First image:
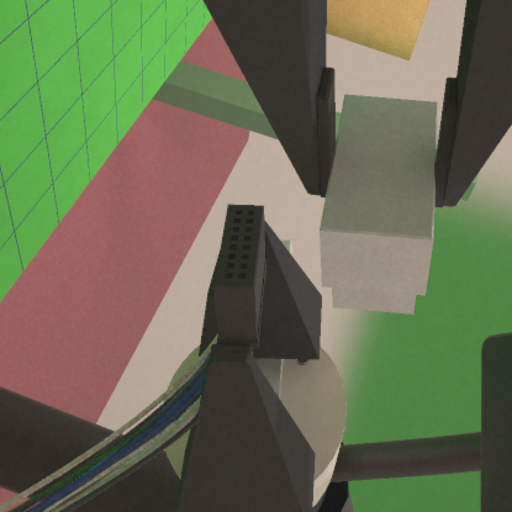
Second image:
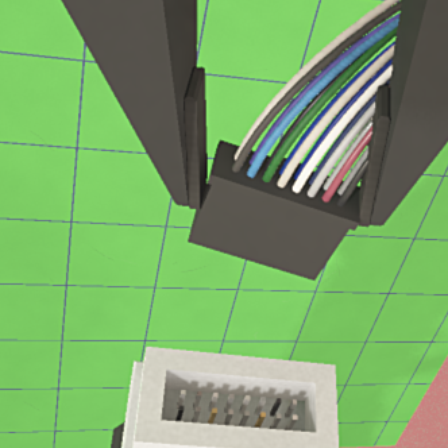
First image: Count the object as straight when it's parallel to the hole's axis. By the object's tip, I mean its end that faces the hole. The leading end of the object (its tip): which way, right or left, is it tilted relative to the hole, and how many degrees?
Right, 4°
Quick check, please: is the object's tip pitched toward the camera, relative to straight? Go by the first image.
No
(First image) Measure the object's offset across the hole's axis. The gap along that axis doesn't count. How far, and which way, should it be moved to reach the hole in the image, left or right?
27.2 mm right
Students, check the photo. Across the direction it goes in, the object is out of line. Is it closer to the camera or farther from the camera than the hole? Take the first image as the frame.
Farther
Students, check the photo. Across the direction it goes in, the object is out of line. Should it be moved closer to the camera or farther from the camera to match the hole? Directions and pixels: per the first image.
Closer
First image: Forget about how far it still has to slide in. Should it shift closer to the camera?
Yes
